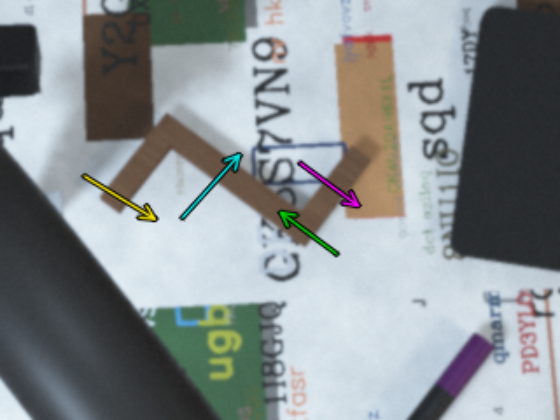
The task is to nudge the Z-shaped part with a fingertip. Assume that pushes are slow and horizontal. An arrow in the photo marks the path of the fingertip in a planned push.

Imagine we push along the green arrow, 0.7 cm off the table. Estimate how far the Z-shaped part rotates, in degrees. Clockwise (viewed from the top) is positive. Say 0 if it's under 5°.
0
